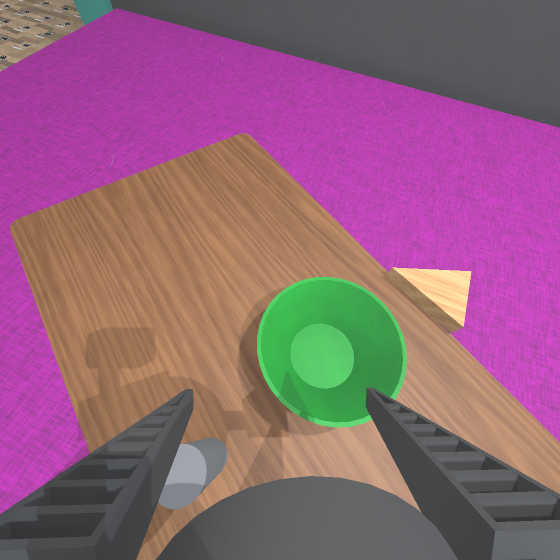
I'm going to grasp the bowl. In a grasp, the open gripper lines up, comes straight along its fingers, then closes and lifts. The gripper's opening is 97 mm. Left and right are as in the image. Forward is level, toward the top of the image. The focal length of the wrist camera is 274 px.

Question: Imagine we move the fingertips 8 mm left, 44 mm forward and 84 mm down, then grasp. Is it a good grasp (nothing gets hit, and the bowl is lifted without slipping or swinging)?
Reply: No.
